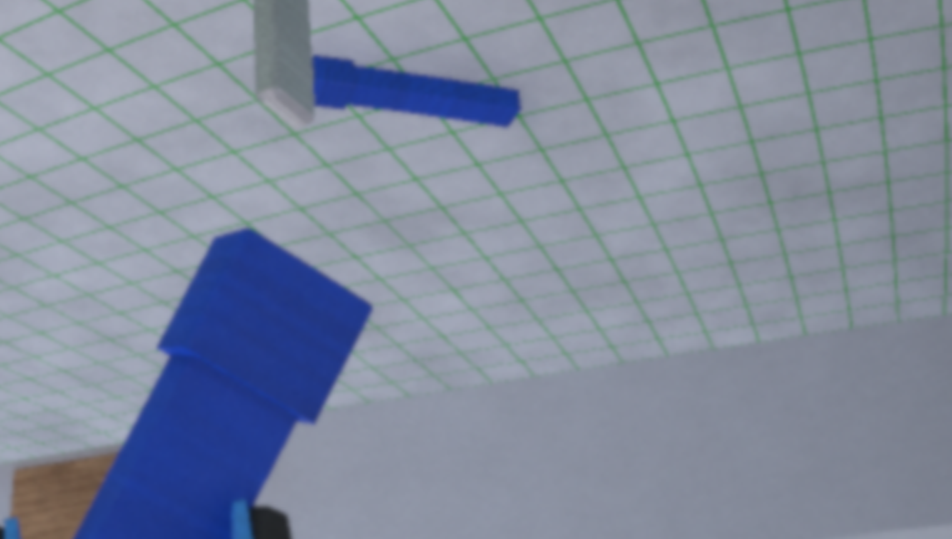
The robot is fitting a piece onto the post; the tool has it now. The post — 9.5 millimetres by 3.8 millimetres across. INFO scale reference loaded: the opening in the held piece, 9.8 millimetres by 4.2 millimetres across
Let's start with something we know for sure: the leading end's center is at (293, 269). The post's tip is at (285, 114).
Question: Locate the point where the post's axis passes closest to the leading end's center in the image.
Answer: (289, 284)
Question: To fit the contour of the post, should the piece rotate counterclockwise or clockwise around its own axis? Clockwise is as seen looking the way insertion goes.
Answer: Clockwise
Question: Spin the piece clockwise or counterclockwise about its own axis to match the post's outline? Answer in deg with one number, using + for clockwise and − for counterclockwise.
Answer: 31
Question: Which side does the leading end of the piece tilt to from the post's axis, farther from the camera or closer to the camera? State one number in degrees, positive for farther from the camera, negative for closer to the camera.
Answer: -10
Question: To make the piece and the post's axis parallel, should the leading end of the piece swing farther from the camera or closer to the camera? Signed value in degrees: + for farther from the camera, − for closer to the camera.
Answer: 10
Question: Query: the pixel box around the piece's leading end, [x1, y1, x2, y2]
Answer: [213, 225, 377, 309]
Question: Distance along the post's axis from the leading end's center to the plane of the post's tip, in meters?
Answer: 0.0238 m
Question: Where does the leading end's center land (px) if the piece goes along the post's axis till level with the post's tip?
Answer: (289, 96)
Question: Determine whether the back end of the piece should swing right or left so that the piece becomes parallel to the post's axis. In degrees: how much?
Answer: Right, 27 degrees
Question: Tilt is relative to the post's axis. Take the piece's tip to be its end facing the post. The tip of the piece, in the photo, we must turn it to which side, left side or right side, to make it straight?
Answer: left
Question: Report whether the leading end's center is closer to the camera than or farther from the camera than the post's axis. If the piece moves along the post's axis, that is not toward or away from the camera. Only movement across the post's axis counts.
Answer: Closer
